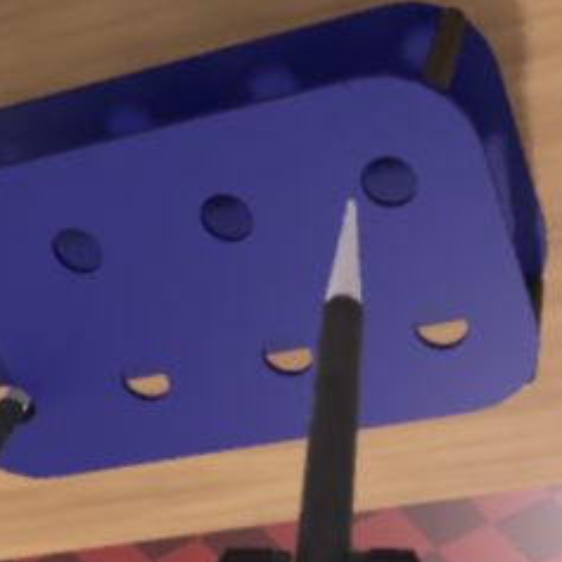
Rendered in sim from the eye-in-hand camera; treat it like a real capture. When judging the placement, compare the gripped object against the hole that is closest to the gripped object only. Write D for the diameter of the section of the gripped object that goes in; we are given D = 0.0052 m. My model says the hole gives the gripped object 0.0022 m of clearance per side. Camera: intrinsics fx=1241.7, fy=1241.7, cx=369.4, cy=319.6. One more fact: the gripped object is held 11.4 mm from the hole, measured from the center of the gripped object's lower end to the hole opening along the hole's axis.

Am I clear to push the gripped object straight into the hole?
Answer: Not yet. Swing the gripped object's rear end 7 degrees left and 5 degrees to the far side, pivoting on its tip. Shift the gripped object 4.7 mm right. Then push it straight in.
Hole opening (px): (389, 182)
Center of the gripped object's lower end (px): (351, 202)
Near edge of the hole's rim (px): (397, 158)
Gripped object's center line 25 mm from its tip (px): (345, 281)
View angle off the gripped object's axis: 27 degrees
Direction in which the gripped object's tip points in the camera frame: [0.02, -0.53, 0.85]
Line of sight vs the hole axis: 29 degrees
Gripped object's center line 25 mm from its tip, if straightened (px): (321, 286)
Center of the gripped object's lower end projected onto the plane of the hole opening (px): (363, 169)
